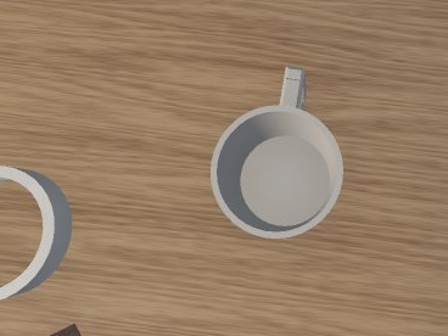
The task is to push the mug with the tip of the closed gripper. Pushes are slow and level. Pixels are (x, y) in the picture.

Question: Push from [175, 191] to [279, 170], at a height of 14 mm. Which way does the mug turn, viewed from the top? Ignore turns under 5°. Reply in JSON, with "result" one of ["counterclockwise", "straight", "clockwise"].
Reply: {"result": "straight"}

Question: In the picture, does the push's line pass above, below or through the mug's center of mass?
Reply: Through it
